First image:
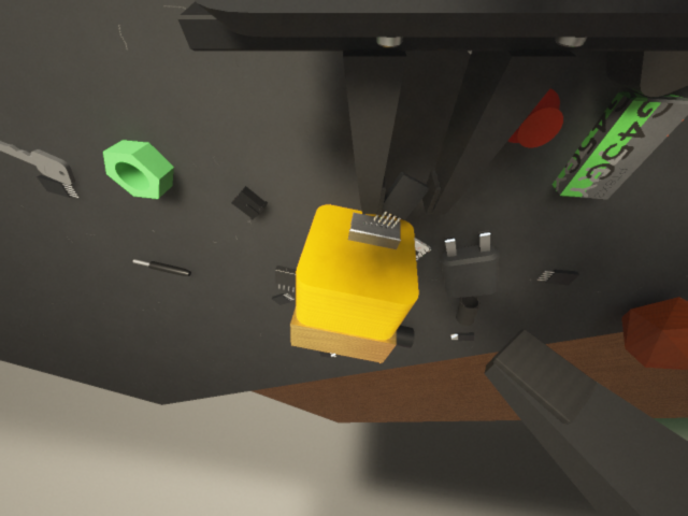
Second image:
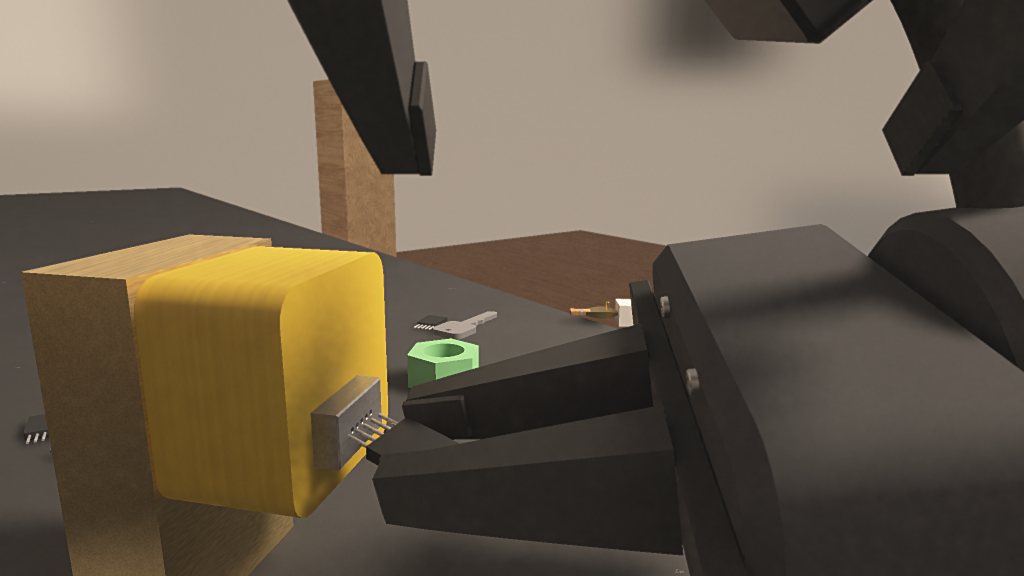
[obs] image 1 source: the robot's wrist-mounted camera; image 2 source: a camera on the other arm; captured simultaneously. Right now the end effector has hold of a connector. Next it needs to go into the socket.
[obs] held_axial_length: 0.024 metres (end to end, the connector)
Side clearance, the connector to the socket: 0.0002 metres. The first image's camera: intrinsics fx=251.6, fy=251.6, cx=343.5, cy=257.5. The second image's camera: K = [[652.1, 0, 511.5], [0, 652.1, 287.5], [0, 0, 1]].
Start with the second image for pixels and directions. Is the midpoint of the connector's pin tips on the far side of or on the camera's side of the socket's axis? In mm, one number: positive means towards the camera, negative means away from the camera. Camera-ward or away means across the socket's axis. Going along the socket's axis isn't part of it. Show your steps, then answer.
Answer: The second image: tip at [364, 425], socket at [361, 421]
The first image: tip at [383, 224], socket at [376, 225]
Let g be the gap along the axis, d the offset away from the second image's camera, and s the offset downward in the second image
s ≈ 0.9 mm
In the second image it looks 0.7 mm out along the axis: 0.92 g + 0.4 d = 0.7
In the first image it looks 2.9 mm across the axis (right is positive): -0.95 d + 0.32 s = 2.9
Solving: g = 2.0 mm, d = -2.7 mm
Answer: 2.7

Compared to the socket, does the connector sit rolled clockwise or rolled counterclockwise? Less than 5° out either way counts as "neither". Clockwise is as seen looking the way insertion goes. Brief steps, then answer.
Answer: Across its tip, its midline runs from [347, 437] to [380, 414]
Matched to the socket, that would run from [347, 433] to [380, 417]
So it's rolled about 9° counterclockwise
Answer: counterclockwise

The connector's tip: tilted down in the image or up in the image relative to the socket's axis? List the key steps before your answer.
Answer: Tip at [364, 425]
10 mm back along its center line: [396, 442]
If it were straight, that would be at [404, 429]
The difference has a component of 13.3 px down in the image
At about 4.47 px/mm, that's 13.3 / 4.47 = 3.0 mm
Its back end leans asin(3.0 / 10) = 17° that way, so its tip points up in the image
Answer: up

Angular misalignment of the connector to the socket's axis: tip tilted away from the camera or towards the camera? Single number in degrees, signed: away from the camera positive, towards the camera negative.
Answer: 12
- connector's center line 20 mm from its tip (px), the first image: [409, 188]
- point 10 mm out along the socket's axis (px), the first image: [381, 208]
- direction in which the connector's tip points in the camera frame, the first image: [-0.47, 0.67, 0.57]
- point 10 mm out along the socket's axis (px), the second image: [401, 425]
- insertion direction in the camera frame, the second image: [-0.98, -0.06, 0.21]
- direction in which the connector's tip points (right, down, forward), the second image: [-0.84, -0.30, 0.45]
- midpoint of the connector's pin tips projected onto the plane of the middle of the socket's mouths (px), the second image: [356, 424]
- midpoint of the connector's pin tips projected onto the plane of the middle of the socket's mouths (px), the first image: [382, 227]

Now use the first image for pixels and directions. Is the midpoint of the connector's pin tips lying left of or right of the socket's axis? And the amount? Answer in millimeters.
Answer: right, 2.9 mm

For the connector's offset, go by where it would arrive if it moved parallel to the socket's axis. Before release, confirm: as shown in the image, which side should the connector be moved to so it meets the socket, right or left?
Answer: Left
